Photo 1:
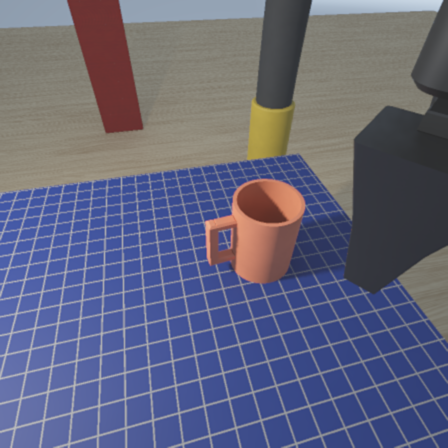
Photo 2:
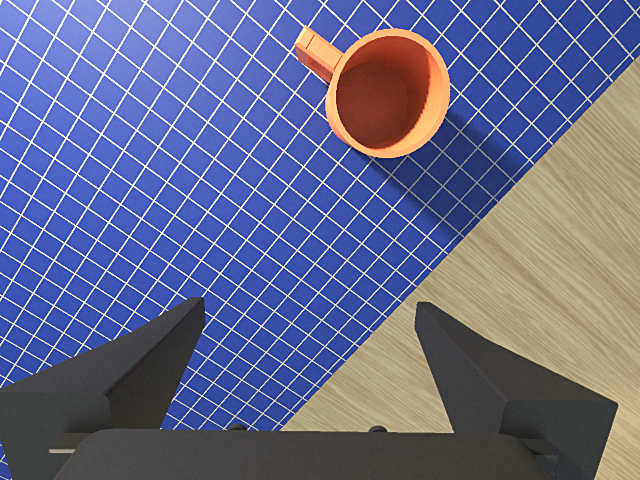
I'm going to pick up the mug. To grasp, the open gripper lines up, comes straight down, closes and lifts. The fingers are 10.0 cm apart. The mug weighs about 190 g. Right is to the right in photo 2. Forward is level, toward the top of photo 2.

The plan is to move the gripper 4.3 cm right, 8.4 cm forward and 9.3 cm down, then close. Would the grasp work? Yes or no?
Yes

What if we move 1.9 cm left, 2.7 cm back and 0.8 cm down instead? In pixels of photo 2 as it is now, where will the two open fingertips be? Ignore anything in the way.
[176, 349] and [370, 353]

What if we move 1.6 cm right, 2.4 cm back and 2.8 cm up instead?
[230, 394] and [466, 397]

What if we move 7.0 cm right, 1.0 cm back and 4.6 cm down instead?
[345, 288] and [508, 291]

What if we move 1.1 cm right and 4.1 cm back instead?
[234, 382] and [431, 385]

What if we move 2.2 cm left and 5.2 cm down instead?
[193, 269] and [357, 272]

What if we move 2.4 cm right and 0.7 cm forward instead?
[254, 296] and [466, 300]

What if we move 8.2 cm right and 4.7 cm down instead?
[365, 271] and [530, 275]

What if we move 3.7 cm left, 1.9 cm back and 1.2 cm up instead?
[119, 359] and [338, 363]
